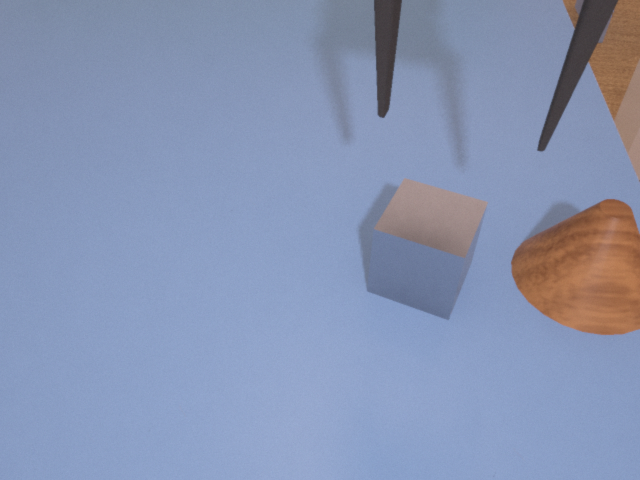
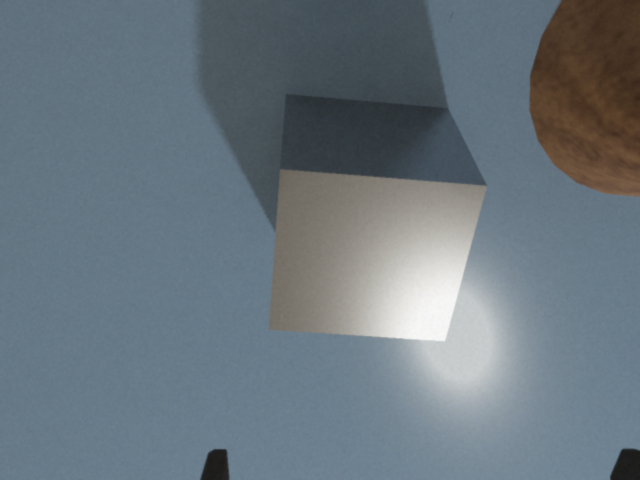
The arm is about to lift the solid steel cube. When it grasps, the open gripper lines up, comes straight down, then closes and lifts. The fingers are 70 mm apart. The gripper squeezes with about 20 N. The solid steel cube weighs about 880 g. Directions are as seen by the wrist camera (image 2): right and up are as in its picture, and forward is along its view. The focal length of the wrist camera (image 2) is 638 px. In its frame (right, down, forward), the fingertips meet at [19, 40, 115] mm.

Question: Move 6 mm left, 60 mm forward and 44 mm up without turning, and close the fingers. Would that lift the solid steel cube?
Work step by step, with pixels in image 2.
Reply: Open fingertips: [236, 223] and [491, 225]
Their height above the table: 31 mm
Way in: clear.
The fingers overlap it by 18 mm from their tips.
Width at the pads: 48 mm
Once gripped, the pads press on it about 5° from head-on.
Weight: about 880 g
Center of mass: [362, 213], 1 mm horizontally from the middle of where it's gripped
The pads can hold that.
Answer: Yes.

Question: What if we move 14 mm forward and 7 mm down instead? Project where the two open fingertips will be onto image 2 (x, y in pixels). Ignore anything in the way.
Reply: [238, 475] and [583, 474]

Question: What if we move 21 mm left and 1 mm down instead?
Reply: [113, 471] and [501, 470]

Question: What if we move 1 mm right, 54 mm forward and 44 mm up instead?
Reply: [262, 223] and [527, 225]

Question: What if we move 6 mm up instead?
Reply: [228, 430] and [615, 430]
